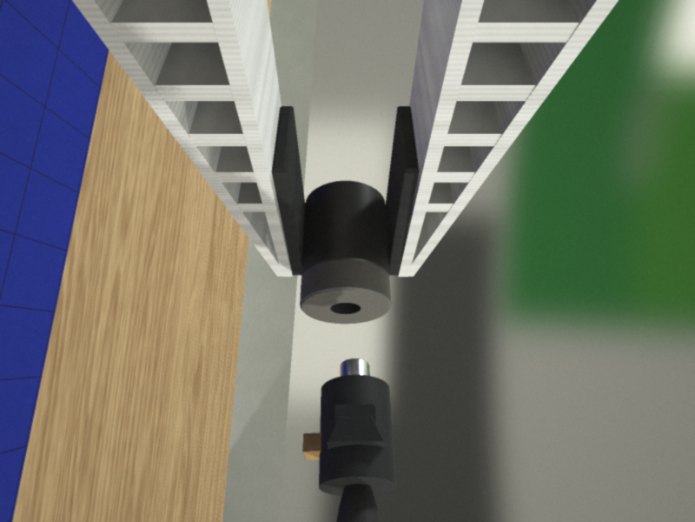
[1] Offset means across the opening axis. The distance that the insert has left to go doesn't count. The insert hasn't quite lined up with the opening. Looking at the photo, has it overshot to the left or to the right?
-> It has overshot to the right.
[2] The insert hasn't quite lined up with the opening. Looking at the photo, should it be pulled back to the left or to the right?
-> It should be pulled back to the left.
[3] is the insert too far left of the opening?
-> no
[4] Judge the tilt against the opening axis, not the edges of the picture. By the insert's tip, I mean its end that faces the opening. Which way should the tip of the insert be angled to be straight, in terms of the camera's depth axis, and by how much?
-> Toward the camera, 12.0°
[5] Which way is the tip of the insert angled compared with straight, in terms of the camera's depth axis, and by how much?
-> Away from the camera, 12.0°
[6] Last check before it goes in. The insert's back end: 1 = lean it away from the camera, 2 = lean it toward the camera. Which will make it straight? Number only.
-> 1
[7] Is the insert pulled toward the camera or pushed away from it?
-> pushed
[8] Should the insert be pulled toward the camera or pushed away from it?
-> pulled
